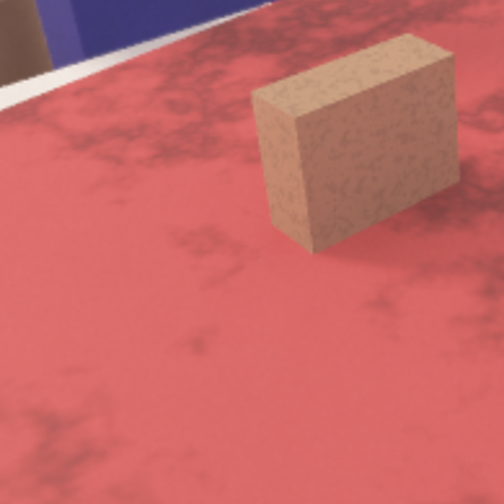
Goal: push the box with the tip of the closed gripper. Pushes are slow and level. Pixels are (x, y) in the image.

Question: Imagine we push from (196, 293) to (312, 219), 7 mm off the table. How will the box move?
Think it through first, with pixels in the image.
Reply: In the image, it goes mostly right.
The center of mass is at (362, 139). Projected to the push's height, it's at (367, 184).
The push's line passes through the center of mass.
Pushing right, through the center of mass, slides it with almost no turn.
Answer: It slides along with almost no turn.
